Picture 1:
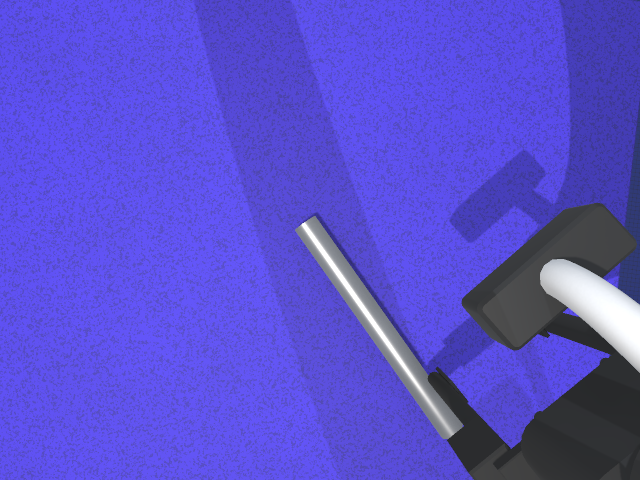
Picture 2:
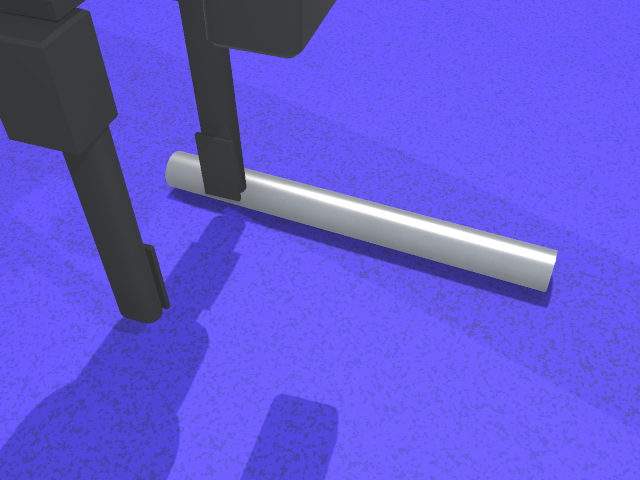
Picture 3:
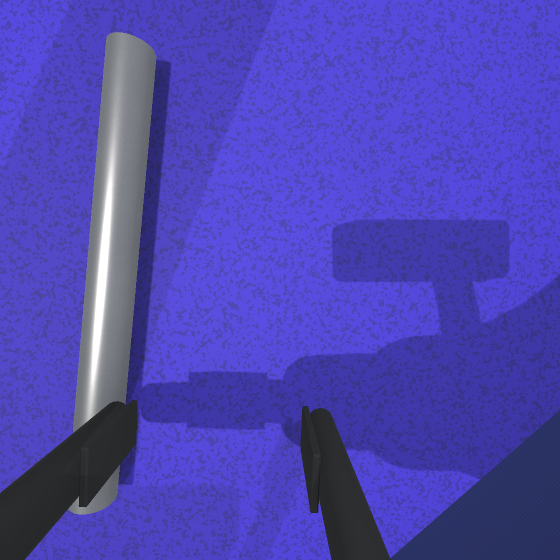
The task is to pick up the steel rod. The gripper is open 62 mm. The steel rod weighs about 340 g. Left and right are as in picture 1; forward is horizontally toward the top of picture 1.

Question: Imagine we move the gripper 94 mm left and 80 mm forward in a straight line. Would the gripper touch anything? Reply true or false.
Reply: true
